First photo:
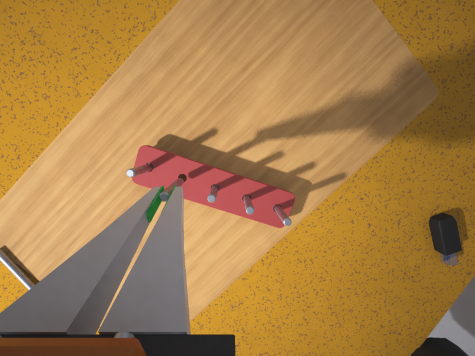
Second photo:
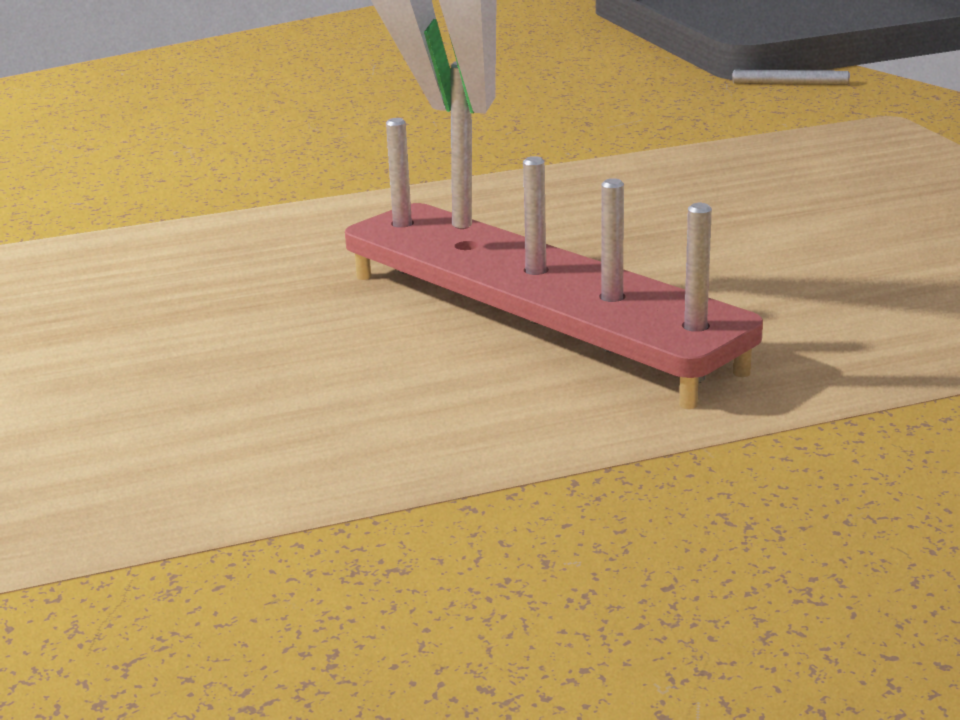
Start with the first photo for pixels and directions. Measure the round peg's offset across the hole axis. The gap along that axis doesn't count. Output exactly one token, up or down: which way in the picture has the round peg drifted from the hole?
down
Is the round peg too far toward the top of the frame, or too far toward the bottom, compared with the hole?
Too far toward the bottom
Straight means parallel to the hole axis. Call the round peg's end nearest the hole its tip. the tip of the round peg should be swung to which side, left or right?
right
